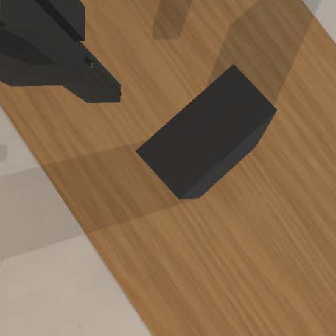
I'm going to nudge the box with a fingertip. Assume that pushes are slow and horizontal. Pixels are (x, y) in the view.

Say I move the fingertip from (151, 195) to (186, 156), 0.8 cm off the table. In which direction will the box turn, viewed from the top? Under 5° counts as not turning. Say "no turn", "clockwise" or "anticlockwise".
clockwise
